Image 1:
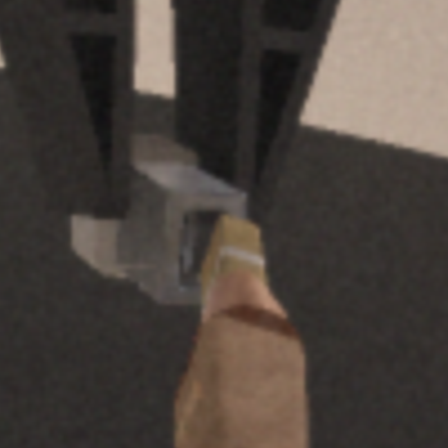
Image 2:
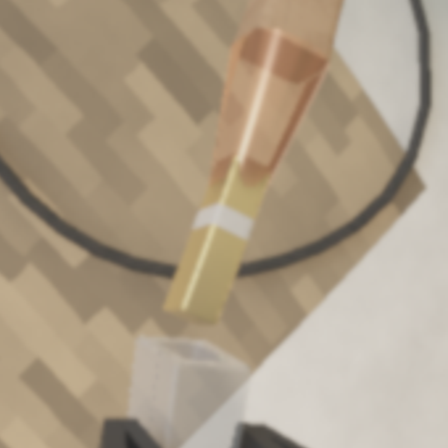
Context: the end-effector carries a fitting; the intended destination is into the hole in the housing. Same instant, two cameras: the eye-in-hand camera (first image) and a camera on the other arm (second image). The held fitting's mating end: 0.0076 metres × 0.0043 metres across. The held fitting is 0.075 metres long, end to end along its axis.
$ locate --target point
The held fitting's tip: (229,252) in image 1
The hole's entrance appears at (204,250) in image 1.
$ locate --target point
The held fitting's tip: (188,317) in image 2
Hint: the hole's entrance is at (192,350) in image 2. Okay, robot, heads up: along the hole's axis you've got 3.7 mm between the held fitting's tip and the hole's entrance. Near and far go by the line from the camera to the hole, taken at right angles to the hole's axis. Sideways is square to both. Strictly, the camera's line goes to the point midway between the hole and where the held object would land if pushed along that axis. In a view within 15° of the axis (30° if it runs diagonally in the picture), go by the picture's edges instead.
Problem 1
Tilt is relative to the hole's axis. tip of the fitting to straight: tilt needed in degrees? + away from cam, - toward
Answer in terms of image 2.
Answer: +16°
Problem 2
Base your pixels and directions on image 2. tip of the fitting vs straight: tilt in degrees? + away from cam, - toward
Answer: -16°
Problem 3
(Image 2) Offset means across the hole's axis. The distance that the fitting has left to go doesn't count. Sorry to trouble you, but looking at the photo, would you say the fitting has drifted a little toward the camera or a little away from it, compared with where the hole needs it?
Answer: toward
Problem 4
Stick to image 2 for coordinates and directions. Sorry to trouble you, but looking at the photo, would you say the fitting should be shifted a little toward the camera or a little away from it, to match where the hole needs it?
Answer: away
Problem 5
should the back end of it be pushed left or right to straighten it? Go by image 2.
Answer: left
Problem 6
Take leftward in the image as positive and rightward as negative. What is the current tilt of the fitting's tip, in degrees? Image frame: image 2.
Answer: 15°
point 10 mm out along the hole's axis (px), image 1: (241,275)
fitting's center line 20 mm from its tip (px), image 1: (235,330)
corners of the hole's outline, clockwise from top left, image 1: (185,209), (230,212), (222,290), (177,288)
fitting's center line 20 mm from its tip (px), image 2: (250,145)
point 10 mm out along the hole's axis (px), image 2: (202,257)
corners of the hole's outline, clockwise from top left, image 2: (157,340), (198,342), (229,362), (186,359)
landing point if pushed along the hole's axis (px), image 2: (184,351)
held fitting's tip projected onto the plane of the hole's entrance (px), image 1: (216,243)
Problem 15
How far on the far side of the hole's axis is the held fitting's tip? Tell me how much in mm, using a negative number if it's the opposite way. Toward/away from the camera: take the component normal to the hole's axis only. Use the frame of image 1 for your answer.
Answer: 0.7
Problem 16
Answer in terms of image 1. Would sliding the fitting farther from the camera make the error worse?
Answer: Yes
